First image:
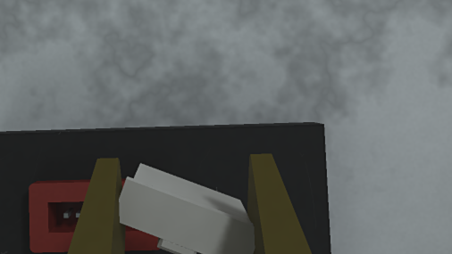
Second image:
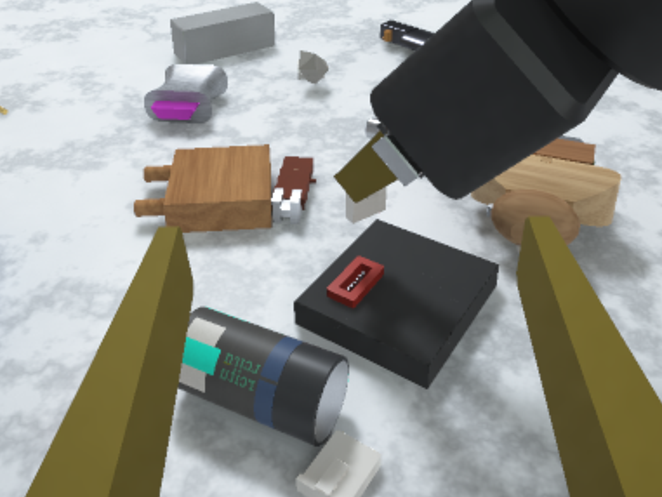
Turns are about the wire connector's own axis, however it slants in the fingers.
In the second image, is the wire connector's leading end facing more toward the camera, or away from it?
Away

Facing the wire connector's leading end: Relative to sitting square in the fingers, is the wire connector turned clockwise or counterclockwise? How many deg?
22° counterclockwise
